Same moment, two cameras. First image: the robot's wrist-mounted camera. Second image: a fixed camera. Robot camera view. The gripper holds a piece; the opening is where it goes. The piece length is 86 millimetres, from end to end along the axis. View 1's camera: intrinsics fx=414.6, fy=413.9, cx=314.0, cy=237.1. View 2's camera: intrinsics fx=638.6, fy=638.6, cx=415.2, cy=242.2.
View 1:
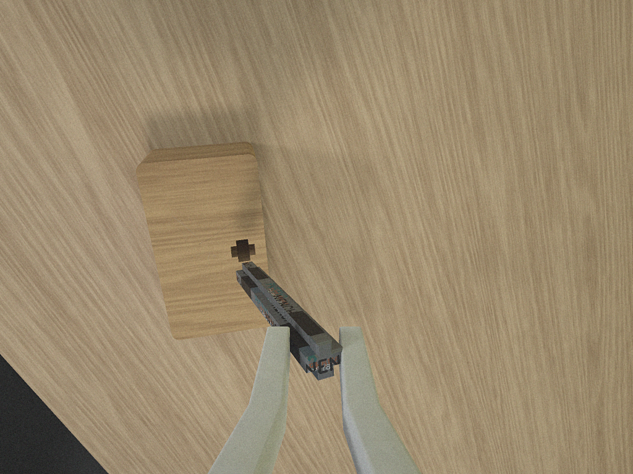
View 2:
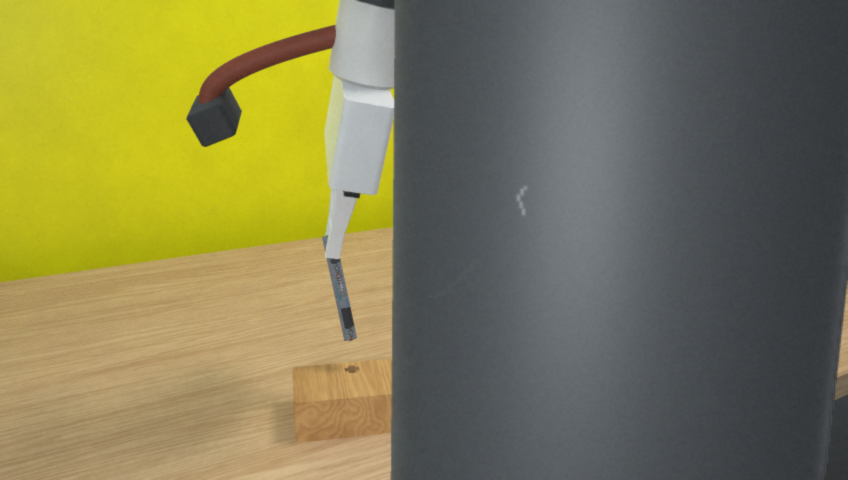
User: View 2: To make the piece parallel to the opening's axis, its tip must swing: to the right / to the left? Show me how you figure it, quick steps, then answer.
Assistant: Tip at (350, 339)
50 mm back along its center line: (337, 279)
If it were straight, that would be at (349, 281)
The difference has a component of 12.2 px to the left
At about 1.28 px/mm, that's 12.2 / 1.28 = 9.5 mm
Its back end leans asin(9.5 / 50) = 11° that way, so its tip points to the right
So: left
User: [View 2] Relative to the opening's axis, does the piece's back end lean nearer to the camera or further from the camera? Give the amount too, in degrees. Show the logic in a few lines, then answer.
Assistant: If it were straight, the piece would be seen about 63° from end-on
It's seen about 74° from end-on
Its back end leans 74 - 63 = 11° further from the camera, so its tip points nearer to the camera
So: 11° further
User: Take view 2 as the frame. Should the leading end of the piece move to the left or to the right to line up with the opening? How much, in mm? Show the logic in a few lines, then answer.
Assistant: Tip at (350, 339), opening at (352, 369)
Gap along the axis ≈ 26.6 mm
Pushed straight in, it lands at (351, 368)
Its miss has a component of 1.1 px to the left
Scale that way ≈ 1.23 px/mm
Offset = 1.1 / 1.23 = 0.9 mm
So: 0.9 mm right
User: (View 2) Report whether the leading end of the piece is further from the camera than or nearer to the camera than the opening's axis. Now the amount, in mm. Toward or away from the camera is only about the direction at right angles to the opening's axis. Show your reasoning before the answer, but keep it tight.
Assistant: View 2: tip at (350, 339), opening at (352, 369)
View 1: tip at (247, 273), opening at (243, 250)
Let g be the gap along the axis, d the offset away from view 2's camera, and s the offset to the right in view 2
s ≈ -0.9 mm
In view 2 it looks 23.6 mm out along the axis: 0.87 g + 0.5 d = 23.6
In view 1 it looks 1.1 mm across the axis (right is positive): 1.0 d - 0.07 s = 1.1
Solving: g = 26.5 mm, d = 1.0 mm
So: 1.0 mm further
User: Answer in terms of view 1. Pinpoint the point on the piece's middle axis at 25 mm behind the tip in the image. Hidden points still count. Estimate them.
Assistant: (262, 290)
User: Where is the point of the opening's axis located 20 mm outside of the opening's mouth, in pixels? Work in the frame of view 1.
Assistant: (244, 268)
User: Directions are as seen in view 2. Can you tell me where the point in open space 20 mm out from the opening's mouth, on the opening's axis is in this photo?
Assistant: (351, 347)
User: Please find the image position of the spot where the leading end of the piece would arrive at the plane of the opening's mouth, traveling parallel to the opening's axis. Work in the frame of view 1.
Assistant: (245, 249)
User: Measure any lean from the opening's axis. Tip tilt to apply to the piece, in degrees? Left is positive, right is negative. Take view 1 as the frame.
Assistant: -12°
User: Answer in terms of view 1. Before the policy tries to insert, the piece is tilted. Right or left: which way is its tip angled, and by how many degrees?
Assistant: Left, 12 degrees
